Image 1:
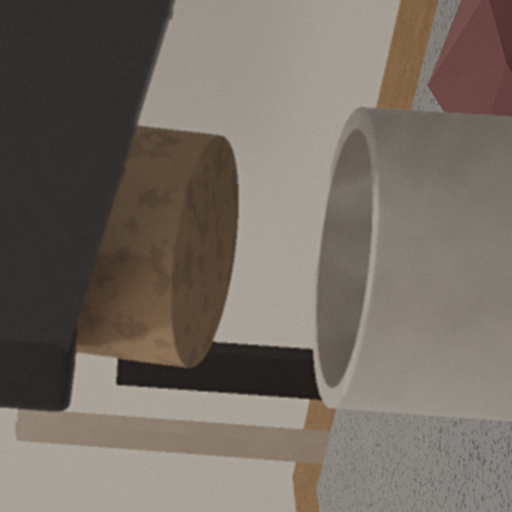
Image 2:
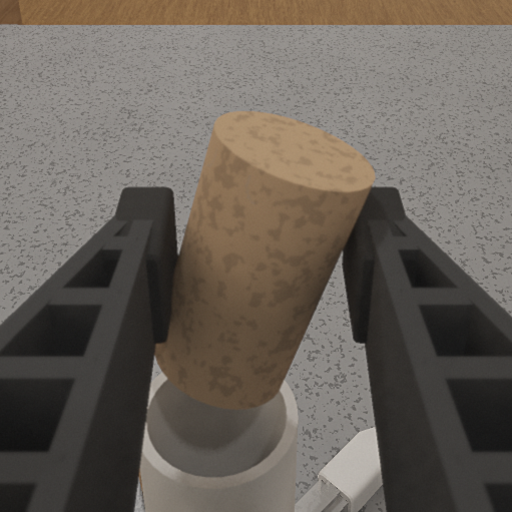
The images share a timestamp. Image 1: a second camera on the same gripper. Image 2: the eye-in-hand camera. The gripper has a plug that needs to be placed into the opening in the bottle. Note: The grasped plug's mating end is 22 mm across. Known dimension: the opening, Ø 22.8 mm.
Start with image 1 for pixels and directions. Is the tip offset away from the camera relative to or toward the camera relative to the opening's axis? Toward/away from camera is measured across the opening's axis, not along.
Away
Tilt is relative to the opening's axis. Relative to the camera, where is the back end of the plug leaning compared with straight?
Away from the camera
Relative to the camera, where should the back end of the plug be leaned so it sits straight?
Toward the camera
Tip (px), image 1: (207, 253)
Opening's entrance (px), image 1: (341, 260)
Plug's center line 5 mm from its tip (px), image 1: (155, 246)
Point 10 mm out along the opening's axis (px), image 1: (228, 252)
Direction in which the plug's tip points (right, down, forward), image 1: [0.92, 0.16, -0.35]
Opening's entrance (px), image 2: (216, 413)
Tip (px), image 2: (219, 358)
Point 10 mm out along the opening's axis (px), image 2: (215, 369)
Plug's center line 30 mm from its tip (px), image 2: (279, 192)
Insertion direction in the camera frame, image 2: [0.00, 0.88, 0.48]
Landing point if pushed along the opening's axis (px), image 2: (221, 410)
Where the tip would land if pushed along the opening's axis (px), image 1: (339, 262)
